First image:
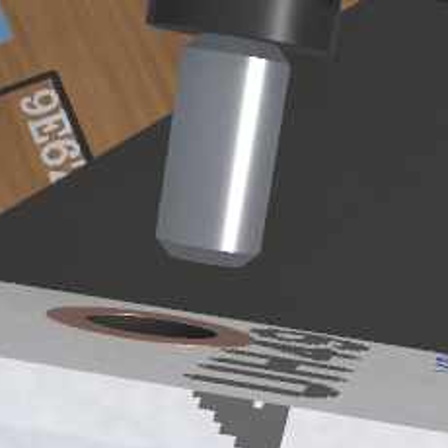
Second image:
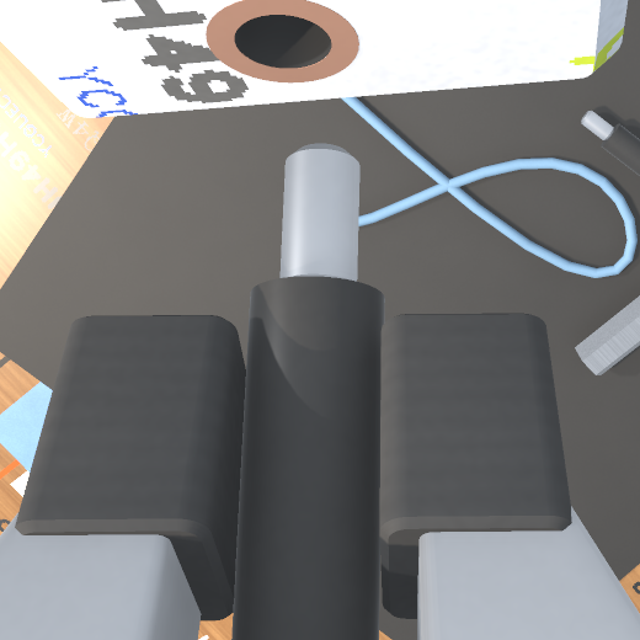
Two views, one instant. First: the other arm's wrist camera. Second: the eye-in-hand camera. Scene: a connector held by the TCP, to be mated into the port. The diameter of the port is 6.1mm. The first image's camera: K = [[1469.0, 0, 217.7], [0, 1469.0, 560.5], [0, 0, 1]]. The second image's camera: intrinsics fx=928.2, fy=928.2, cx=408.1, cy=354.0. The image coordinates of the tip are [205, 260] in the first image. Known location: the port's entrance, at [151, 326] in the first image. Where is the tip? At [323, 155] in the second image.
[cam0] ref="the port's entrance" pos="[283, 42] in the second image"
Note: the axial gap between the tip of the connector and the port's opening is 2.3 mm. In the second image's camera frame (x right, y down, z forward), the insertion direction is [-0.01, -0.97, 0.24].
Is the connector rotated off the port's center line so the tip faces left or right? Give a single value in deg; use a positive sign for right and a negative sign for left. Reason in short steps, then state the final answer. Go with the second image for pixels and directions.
Tip at [323, 155]
30 mm back along its center line: [308, 571]
If it were straight, that would be at [317, 571]
The difference has a component of 9.1 px left
At about 15.15 px/mm, that's 9.1 / 15.15 = 0.6 mm
Its rear end leans asin(0.6 / 30) = 1° that way, so its tip points right
Answer: 1

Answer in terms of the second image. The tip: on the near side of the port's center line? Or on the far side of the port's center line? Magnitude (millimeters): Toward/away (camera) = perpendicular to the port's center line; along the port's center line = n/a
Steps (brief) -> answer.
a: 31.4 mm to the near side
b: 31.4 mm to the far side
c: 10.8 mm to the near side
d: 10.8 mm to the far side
The second image: tip at [323, 155], port at [283, 42]
The first image: tip at [205, 260], port at [151, 326]
Let g be the gap along the axis, d the offset away from the second image's camera, and s the offset to the right in the second image
s ≈ 2.8 mm
In the second image it looks 7.7 mm out along the axis: 0.85 g + 0.53 d - 0.01 s = 7.7
In the first image it looks 3.8 mm out along the axis: 0.99 g + 0.12 d + 0.06 s = 3.8
Solving: g = 2.4 mm, d = 10.8 mm
Answer: d

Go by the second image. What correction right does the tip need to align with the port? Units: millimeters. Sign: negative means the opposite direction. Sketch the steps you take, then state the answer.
Tip at [323, 155], port at [283, 42]
Gap along the axis ≈ 2.3 mm
Pushed straight in, it lands at [323, 126]
Its miss has a component of 41.6 px right
Scale that way ≈ 14.65 px/mm
Offset = 41.6 / 14.65 = 2.8 mm
Answer: -2.8
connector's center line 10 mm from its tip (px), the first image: [236, 60]
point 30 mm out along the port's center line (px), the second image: [270, 526]
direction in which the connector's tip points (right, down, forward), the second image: [0.01, -0.97, 0.24]
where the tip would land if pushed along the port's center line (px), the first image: [199, 304]

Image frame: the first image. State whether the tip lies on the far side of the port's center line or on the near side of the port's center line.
far side

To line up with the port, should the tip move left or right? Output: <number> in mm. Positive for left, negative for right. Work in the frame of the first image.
2.2

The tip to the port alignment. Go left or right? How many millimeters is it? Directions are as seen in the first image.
left, 2.2 mm
